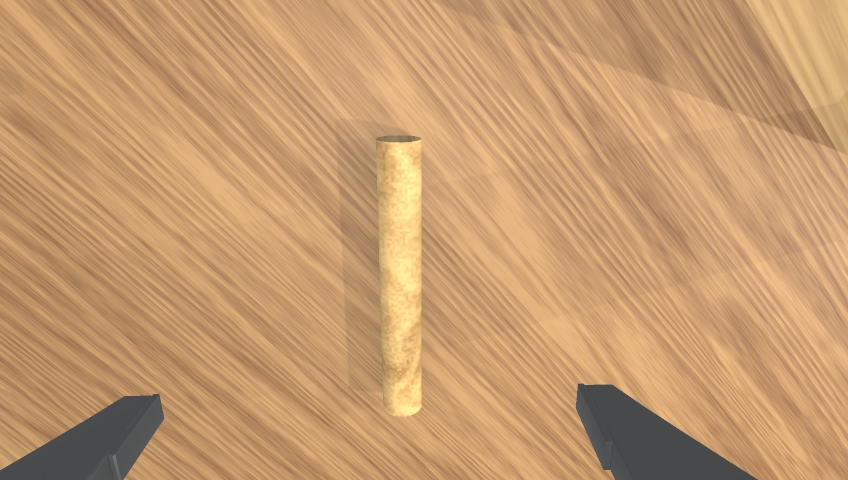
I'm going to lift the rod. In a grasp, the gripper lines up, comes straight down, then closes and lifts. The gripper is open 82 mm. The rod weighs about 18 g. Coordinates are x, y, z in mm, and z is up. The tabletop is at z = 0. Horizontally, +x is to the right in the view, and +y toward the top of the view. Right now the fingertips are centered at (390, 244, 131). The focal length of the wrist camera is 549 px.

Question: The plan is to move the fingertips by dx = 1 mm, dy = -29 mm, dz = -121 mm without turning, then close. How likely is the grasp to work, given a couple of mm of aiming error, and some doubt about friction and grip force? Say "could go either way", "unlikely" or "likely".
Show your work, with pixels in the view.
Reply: Open fingertips: (300, 286) and (493, 281)
Their height above the table: 9 mm
Way in: clear.
The fingers overlap it by 8 mm from their tips.
Width at the pads: 17 mm
Once gripped, the pads press on it about 5° from head-on.
Weight: about 18 g
Center of mass: (400, 283), 0 mm horizontally from the middle of where it's gripped
The pads can hold that.
Answer: likely

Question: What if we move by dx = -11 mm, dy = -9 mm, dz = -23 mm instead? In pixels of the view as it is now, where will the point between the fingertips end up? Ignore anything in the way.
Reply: (333, 374)

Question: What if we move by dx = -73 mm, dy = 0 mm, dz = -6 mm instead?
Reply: (19, 387)

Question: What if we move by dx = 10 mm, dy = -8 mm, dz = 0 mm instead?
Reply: (419, 434)

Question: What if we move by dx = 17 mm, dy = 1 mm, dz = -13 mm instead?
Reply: (450, 358)
